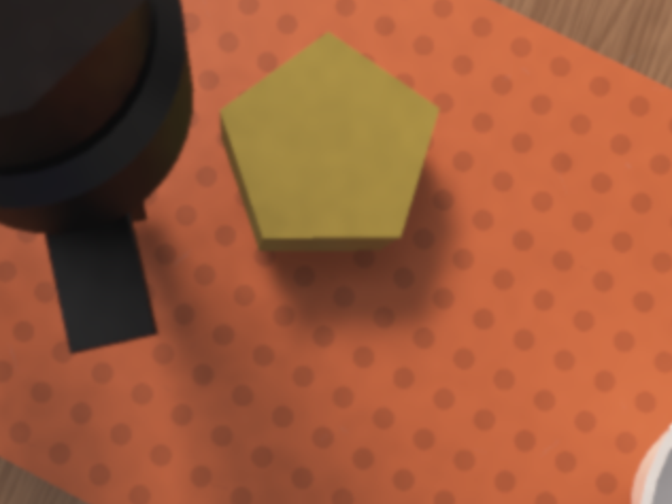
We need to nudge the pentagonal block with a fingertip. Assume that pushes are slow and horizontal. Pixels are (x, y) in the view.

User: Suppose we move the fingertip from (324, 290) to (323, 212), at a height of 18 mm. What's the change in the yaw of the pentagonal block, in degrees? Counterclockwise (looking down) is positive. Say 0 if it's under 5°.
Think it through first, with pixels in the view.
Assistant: In the view, it goes mostly up.
The center of mass is at (323, 157).
The push's line passes through the center of mass.
Pushing up, through the center of mass, slides it with almost no turn.
Answer: 0
